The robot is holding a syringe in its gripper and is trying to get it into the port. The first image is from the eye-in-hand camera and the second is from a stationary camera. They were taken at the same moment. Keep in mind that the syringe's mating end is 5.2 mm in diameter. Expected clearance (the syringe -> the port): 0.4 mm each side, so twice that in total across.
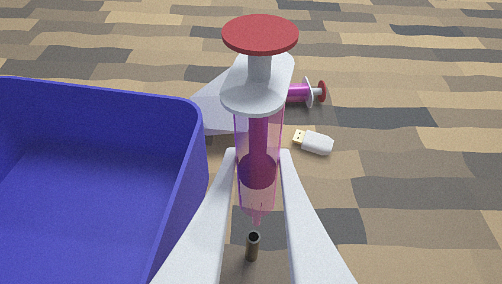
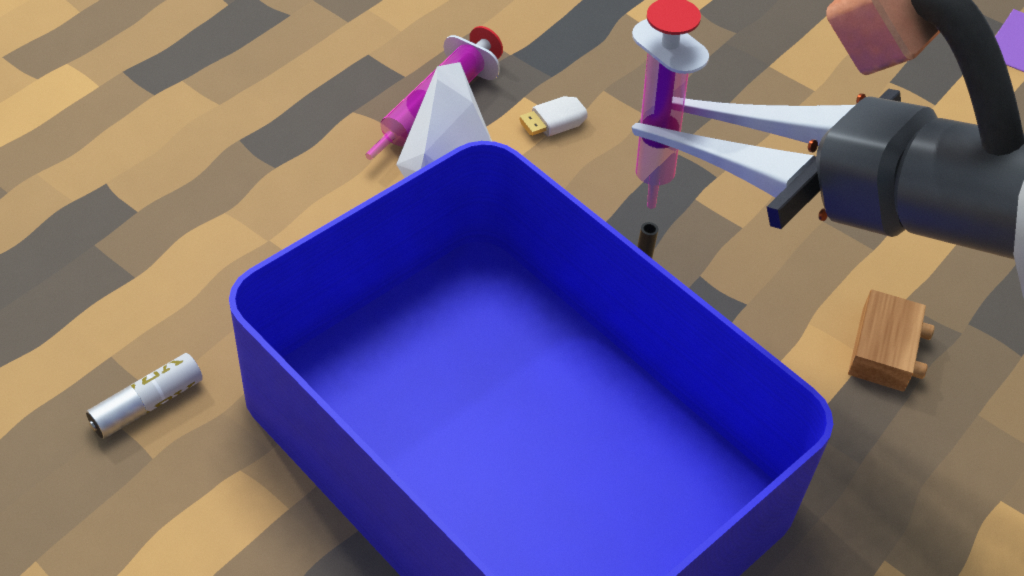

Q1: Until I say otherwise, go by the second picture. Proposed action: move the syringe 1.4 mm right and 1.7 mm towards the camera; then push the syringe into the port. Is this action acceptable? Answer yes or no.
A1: No. Tilt the syringe's top 3 deg right, pivoting on its leading end. Then make that move, and slide it straight in.
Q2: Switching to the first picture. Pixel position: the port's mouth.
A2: (253, 236)
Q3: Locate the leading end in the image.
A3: (256, 223)
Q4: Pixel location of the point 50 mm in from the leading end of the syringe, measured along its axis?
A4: (257, 167)
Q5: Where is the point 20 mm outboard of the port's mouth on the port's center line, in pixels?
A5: (255, 221)
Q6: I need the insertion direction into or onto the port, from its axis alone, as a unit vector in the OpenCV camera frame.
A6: [-0.05, 0.65, 0.76]
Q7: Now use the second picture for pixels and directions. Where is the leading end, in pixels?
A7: (651, 205)
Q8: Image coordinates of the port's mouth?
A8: (649, 228)
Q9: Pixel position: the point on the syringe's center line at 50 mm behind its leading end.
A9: (660, 127)
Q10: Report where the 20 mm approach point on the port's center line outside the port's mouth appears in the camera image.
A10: (655, 199)
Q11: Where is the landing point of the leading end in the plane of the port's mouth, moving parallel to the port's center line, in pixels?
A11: (647, 225)
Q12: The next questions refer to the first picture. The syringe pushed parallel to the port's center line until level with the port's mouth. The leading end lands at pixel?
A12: (254, 233)
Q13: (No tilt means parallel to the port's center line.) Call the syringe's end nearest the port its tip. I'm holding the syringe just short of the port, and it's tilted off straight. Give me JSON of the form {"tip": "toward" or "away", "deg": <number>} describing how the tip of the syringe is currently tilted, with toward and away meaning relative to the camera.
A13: {"tip": "toward", "deg": 2}
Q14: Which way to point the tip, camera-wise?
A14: Away from the camera.
